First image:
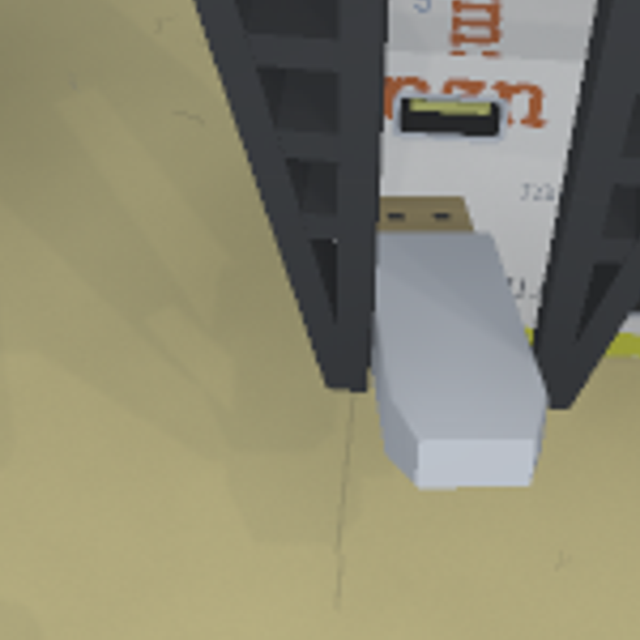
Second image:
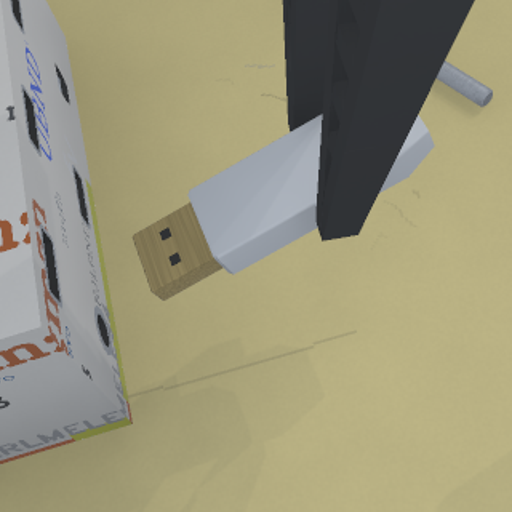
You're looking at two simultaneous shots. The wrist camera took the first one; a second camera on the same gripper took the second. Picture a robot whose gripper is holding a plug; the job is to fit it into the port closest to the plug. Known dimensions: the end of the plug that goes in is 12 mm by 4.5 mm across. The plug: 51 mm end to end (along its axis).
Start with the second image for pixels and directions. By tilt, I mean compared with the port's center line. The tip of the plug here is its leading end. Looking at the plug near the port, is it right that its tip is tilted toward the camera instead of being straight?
No
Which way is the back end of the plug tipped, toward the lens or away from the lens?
Toward the lens
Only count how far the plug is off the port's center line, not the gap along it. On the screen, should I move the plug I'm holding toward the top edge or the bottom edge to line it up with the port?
top
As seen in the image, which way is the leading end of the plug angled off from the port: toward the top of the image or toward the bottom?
bottom
